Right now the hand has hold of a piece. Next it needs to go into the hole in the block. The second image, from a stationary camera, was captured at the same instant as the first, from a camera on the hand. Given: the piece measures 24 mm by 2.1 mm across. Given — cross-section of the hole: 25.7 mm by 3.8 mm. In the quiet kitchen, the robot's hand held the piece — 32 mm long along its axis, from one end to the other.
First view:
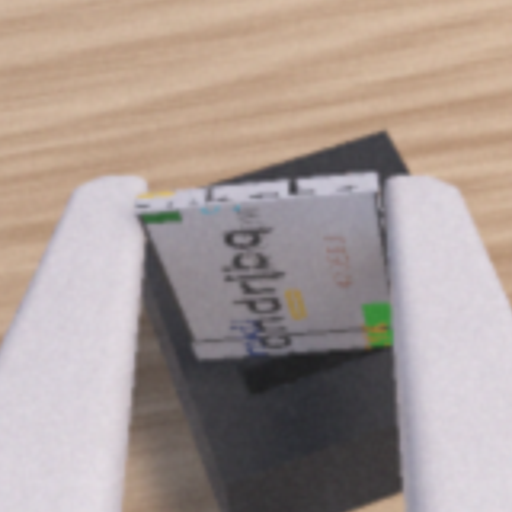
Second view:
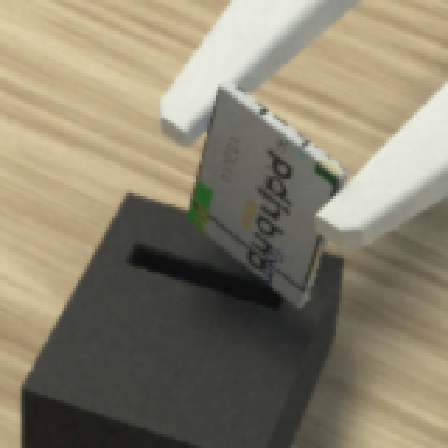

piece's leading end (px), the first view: [299, 344]
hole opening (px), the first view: [344, 346]
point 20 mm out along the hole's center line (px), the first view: [344, 253]
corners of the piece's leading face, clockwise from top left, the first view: [199, 344], [400, 329], [401, 344], [198, 360]
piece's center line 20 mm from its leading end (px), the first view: [272, 255]
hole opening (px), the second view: [206, 276]
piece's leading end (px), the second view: [246, 260]
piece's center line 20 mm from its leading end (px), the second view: [268, 178]
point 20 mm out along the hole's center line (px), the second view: [212, 191]
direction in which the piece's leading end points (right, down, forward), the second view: [-0.20, 0.77, 0.61]
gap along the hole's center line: 5.7 mm
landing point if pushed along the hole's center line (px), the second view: [244, 283]
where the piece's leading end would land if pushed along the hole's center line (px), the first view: [300, 368]
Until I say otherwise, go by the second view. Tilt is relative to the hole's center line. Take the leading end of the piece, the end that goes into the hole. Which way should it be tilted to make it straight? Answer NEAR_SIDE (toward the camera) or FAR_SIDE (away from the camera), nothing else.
NEAR_SIDE
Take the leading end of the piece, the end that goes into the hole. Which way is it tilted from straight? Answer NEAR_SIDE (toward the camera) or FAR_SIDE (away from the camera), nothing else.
FAR_SIDE
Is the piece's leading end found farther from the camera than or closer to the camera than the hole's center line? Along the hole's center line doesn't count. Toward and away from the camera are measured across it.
closer
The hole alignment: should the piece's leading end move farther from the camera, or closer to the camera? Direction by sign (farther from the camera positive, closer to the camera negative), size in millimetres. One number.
+1.0
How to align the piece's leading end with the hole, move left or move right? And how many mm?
6.1 mm left
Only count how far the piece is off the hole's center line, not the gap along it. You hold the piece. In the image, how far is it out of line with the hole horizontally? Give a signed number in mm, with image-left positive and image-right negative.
-6.1 mm
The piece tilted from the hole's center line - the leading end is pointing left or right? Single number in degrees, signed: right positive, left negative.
-7
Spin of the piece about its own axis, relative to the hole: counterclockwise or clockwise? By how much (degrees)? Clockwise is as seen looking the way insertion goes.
20° clockwise
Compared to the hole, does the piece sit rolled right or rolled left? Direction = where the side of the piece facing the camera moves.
left
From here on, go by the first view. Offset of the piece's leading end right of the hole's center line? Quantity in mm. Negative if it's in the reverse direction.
-5.4
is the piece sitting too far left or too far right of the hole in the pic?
too far left
